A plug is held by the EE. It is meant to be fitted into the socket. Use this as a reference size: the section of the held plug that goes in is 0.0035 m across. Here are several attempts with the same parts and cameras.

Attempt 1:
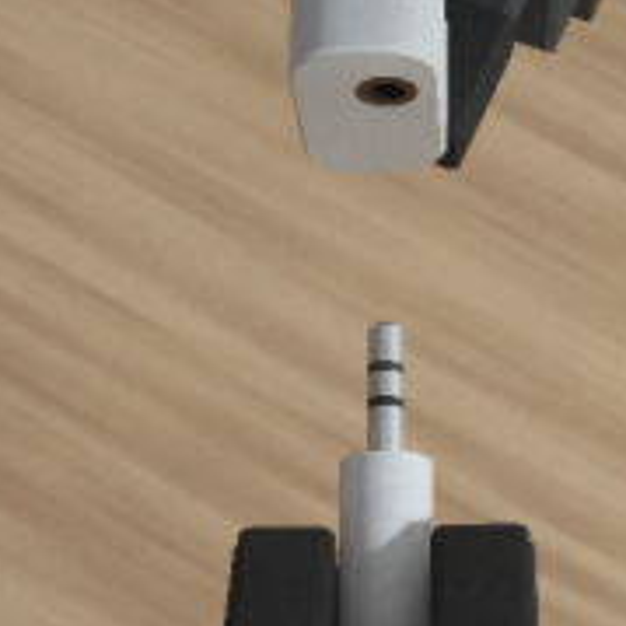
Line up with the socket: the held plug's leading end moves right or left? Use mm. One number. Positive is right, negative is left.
0.0

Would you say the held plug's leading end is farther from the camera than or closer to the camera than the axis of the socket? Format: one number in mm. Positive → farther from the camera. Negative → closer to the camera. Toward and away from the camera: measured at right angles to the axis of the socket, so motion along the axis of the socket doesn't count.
0.0

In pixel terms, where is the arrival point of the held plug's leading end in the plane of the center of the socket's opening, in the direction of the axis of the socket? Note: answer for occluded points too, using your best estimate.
(386, 91)

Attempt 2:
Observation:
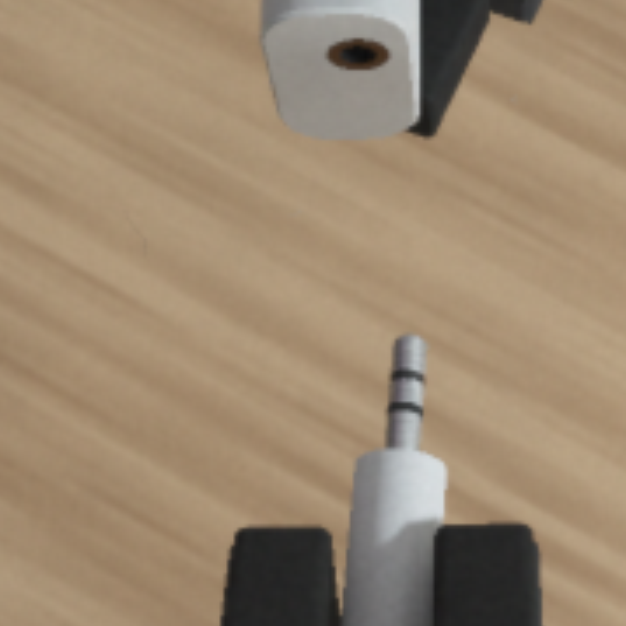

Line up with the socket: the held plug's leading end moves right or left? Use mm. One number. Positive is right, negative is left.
-5.4

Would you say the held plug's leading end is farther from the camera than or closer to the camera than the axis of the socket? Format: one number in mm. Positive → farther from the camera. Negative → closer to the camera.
4.8

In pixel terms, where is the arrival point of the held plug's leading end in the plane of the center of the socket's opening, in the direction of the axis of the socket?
(410, 76)

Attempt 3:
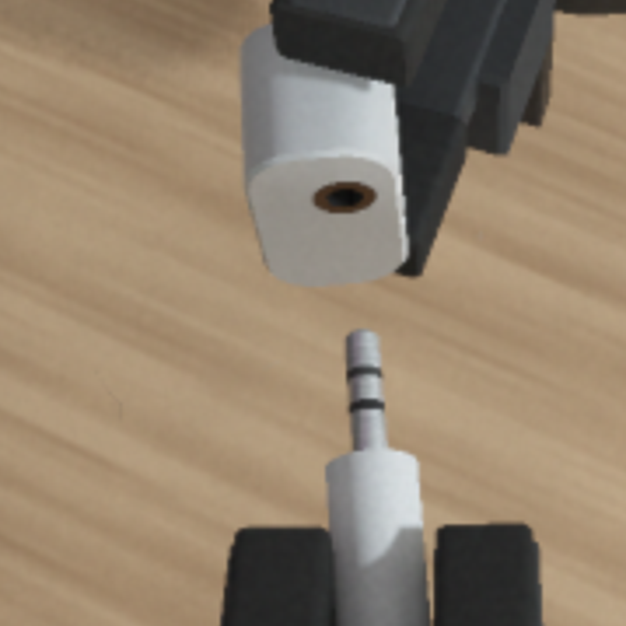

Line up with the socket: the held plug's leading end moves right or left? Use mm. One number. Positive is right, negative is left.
-0.7

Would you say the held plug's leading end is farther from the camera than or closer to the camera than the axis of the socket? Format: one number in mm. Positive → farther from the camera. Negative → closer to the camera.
1.0

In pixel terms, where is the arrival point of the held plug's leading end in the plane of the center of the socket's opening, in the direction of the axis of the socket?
(351, 202)

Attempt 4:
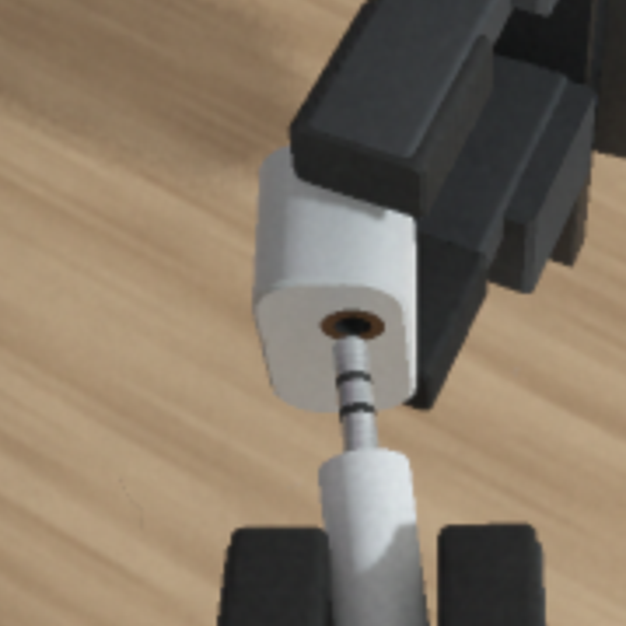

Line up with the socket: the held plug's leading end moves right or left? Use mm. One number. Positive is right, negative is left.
0.3

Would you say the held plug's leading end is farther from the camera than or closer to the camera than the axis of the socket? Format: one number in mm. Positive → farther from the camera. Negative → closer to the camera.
-1.5

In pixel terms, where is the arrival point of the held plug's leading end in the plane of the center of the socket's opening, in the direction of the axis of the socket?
(349, 318)

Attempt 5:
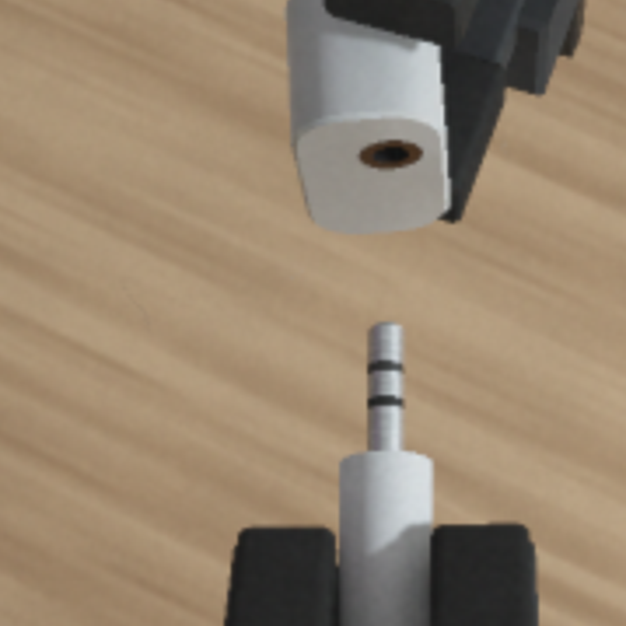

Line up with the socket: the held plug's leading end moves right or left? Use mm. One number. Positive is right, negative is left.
1.7

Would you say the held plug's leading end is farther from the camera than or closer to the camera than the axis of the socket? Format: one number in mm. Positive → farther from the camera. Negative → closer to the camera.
-2.0

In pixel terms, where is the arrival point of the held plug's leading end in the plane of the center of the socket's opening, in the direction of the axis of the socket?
(373, 147)

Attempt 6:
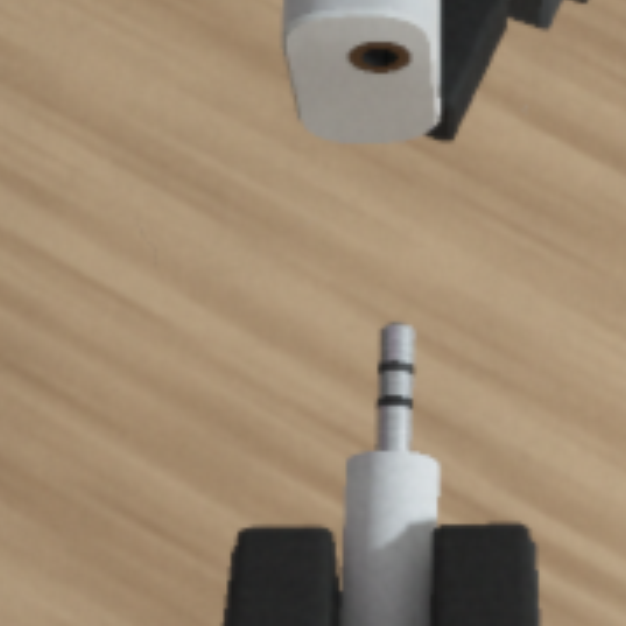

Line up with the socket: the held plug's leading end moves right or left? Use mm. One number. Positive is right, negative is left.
-1.9

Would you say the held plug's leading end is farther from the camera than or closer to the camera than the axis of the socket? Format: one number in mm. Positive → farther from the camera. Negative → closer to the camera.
1.7

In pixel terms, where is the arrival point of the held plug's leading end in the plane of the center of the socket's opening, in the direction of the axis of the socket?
(398, 65)

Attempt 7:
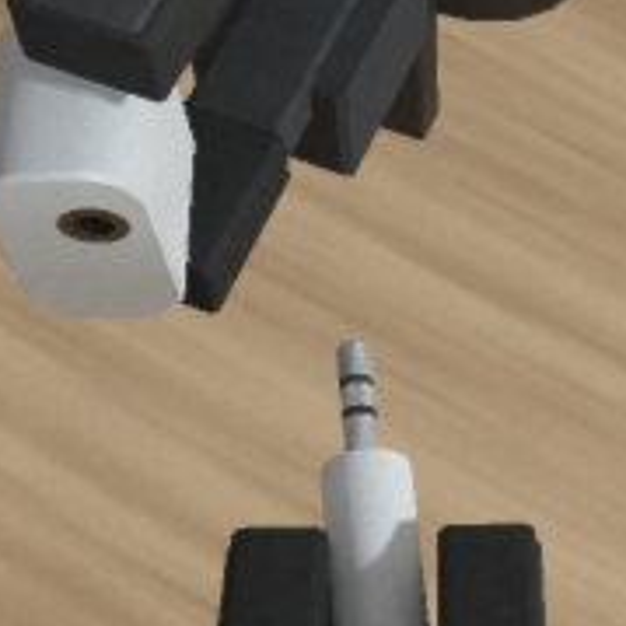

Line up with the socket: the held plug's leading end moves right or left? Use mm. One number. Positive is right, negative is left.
-24.8

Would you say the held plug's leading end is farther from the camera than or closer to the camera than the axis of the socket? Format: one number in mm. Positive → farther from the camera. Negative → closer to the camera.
23.0

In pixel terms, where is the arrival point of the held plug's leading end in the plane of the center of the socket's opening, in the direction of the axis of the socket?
(352, 343)

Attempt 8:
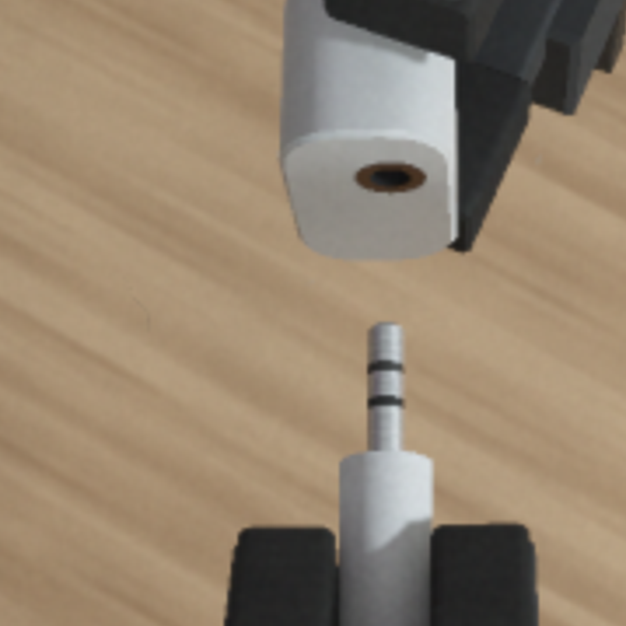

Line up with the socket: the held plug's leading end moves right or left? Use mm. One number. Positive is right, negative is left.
0.4

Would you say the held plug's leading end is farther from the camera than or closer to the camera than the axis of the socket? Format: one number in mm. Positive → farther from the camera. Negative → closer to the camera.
15.4

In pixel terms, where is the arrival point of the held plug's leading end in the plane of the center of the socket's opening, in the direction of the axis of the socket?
(385, 243)
